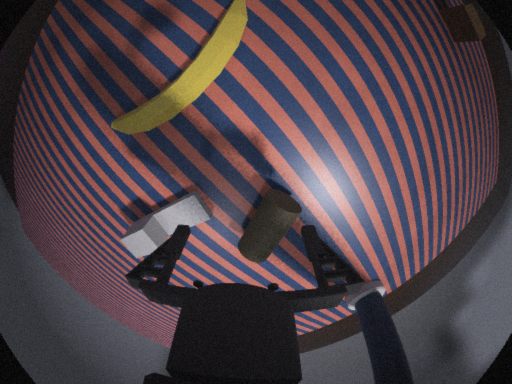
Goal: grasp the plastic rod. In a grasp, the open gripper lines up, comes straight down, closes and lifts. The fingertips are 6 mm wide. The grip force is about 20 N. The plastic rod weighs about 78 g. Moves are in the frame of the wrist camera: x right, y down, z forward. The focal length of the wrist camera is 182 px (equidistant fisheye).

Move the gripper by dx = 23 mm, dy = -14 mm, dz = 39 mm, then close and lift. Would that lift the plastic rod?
Yes

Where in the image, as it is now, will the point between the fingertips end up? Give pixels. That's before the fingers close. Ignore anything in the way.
(270, 208)

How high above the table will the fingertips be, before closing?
18 mm

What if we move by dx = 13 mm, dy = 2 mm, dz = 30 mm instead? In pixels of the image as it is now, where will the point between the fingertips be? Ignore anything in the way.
(260, 226)

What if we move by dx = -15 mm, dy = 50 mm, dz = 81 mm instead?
(236, 254)
